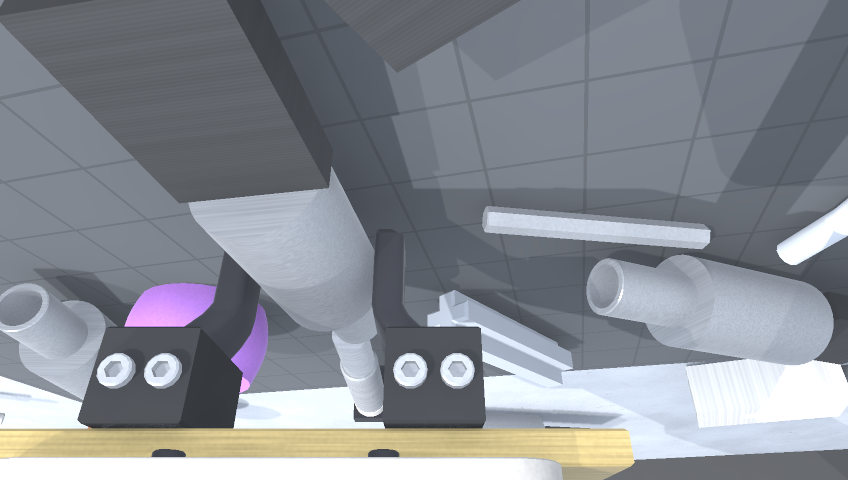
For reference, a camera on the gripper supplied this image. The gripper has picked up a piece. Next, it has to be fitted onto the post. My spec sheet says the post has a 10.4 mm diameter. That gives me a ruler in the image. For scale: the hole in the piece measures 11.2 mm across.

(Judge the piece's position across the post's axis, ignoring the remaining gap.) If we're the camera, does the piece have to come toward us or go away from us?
away from us
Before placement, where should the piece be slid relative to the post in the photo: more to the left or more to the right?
It should be slid more to the left.
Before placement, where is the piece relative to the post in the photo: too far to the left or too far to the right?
It's too far to the right.
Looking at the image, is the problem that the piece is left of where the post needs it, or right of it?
It's right of it.
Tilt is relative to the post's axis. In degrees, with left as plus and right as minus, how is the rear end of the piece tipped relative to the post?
+9.3°
